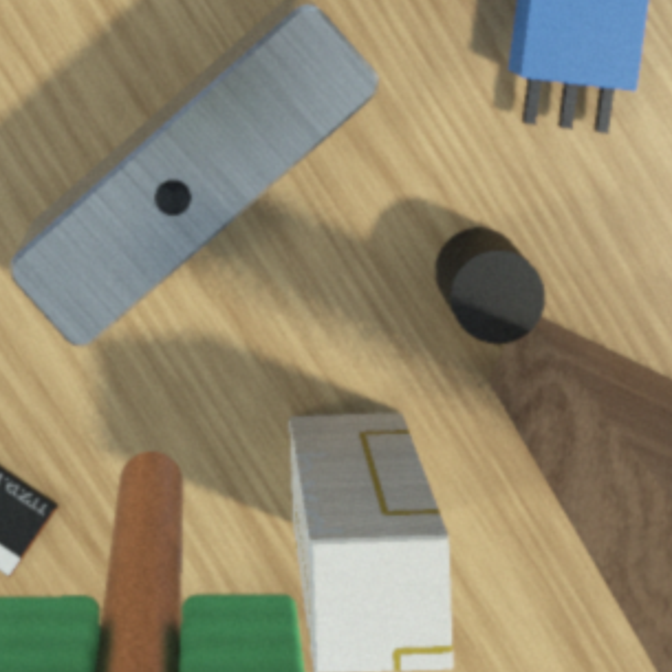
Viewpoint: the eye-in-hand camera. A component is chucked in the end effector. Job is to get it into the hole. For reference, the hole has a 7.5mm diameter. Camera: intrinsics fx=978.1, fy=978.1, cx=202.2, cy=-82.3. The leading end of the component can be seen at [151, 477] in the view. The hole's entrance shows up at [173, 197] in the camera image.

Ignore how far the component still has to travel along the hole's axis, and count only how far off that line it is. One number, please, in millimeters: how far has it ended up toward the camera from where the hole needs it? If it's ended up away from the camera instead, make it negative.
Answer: -4.0 mm

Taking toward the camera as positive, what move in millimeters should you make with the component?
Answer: 4.0 mm

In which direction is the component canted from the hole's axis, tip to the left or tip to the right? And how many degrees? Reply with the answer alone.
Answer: Left, 1°

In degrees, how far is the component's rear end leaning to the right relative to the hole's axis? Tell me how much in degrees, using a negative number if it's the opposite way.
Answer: 1

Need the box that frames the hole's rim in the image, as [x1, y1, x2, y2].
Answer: [154, 179, 191, 216]

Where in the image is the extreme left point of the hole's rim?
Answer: [154, 195]

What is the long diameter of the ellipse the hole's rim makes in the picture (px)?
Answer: 37 px

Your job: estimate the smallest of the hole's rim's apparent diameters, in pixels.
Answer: 37 px

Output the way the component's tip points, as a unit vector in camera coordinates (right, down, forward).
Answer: [-0.01, -0.03, 1.00]

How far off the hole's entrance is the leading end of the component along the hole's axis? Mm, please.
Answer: 88.1 mm

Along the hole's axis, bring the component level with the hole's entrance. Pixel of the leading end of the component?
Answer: [175, 217]

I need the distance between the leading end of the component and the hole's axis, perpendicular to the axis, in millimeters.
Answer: 4.1 mm
